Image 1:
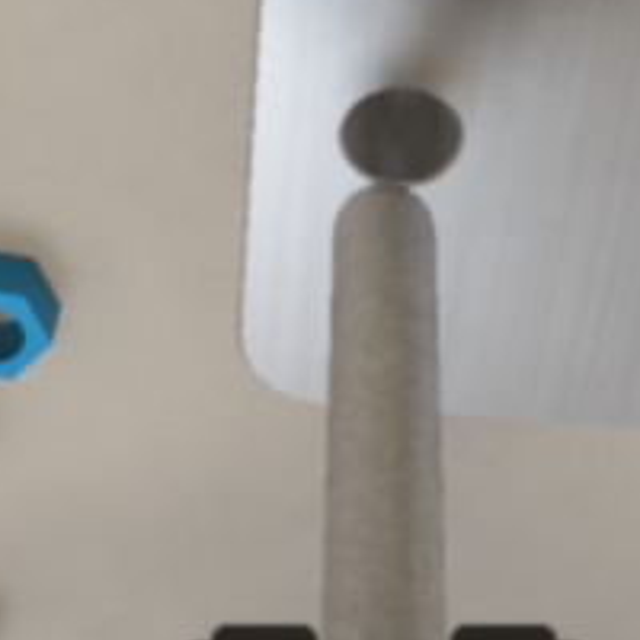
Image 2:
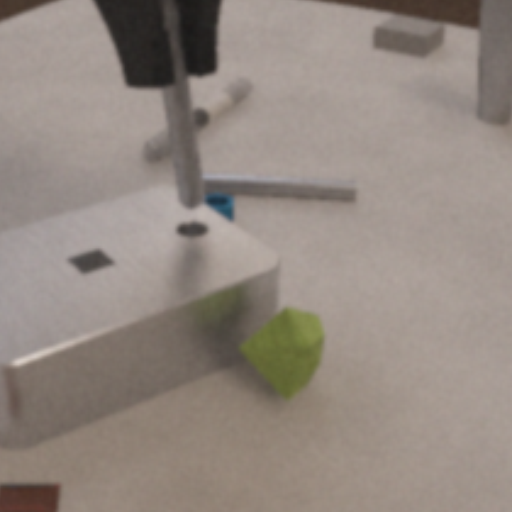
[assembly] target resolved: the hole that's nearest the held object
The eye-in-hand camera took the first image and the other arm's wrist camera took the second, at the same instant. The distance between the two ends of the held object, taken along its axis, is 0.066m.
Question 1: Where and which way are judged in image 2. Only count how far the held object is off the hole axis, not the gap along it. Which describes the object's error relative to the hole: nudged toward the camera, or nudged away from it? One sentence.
It's nudged away from the camera.

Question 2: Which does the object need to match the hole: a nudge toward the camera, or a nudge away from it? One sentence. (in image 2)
It needs a nudge toward the camera.

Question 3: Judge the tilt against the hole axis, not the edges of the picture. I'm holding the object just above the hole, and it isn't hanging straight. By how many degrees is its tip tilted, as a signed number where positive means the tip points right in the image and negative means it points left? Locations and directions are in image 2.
8°

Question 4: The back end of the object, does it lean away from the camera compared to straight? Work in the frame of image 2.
Yes

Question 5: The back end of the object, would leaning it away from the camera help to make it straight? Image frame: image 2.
No

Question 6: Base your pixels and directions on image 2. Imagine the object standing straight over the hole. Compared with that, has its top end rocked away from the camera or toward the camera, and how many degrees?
Away from the camera, 9 degrees.
